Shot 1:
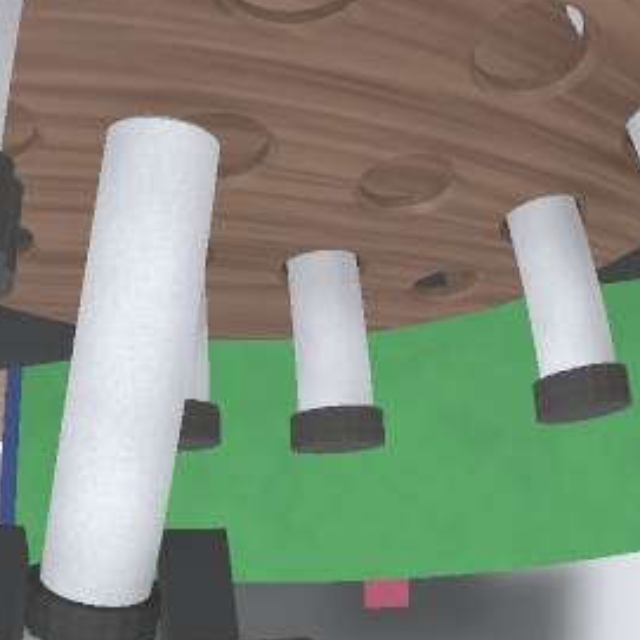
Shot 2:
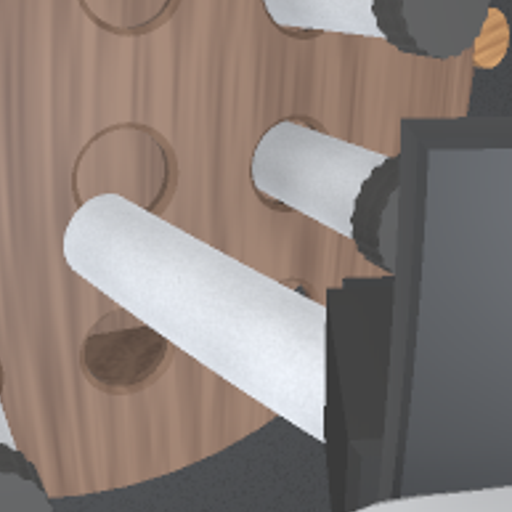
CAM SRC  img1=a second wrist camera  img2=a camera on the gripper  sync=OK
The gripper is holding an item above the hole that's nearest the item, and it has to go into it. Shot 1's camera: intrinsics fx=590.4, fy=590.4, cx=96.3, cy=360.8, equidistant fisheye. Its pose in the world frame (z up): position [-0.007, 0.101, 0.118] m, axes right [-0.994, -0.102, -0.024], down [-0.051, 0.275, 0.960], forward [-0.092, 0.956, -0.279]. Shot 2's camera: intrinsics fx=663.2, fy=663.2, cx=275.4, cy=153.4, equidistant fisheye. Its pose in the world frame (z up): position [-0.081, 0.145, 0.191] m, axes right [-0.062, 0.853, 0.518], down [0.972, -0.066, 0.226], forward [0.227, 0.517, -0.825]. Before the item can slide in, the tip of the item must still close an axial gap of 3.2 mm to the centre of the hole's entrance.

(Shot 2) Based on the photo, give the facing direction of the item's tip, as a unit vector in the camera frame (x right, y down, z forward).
[-0.75, -0.29, 0.60]
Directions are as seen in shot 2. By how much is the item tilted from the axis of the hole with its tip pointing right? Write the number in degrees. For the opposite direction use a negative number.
-17
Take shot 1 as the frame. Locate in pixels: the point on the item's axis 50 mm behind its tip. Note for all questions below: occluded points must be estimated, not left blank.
[124, 406]
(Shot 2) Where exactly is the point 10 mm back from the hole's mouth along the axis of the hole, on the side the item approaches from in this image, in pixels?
[140, 190]
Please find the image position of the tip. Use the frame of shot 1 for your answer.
[164, 135]
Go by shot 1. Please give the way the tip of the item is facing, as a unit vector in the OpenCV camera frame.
[0.15, -0.99, -0.02]
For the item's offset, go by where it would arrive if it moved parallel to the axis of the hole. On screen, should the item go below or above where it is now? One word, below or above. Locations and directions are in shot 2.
above
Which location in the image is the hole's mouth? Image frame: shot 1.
[213, 154]
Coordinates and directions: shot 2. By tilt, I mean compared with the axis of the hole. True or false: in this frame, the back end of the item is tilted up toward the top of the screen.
False
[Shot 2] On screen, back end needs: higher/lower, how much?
Higher, 7°
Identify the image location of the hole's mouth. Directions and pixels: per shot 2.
[126, 178]
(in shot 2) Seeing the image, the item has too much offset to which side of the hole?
The left
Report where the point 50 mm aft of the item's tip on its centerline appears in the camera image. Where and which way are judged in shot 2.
[253, 331]
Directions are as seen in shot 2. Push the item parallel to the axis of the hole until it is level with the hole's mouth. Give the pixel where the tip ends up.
[94, 229]
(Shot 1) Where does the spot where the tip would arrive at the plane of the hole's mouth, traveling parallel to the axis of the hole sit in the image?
[163, 122]
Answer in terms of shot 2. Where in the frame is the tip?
[98, 234]
